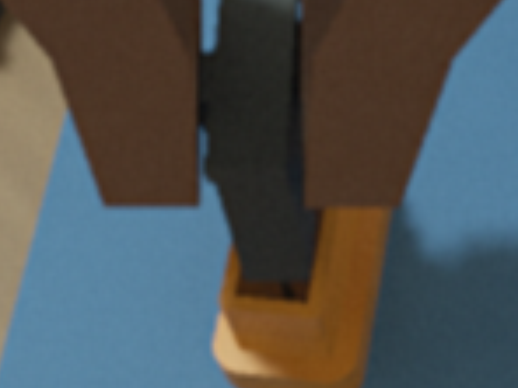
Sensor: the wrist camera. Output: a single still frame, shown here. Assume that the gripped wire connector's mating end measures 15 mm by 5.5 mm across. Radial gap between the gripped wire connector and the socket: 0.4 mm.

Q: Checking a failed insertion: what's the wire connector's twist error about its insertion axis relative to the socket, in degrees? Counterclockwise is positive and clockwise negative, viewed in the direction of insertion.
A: 6.9°

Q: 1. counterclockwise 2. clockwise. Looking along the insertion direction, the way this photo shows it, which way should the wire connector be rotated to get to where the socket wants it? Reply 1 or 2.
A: 2

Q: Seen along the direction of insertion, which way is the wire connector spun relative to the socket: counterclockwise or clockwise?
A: It's spun counterclockwise.

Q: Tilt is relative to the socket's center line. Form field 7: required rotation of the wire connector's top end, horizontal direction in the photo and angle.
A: Left, 1.9°

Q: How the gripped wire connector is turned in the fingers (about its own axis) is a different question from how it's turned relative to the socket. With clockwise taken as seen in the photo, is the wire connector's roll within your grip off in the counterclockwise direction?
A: No

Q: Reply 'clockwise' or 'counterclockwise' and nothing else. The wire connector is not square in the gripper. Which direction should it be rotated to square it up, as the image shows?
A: counterclockwise

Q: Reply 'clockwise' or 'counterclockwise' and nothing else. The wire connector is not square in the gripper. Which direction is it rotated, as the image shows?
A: clockwise
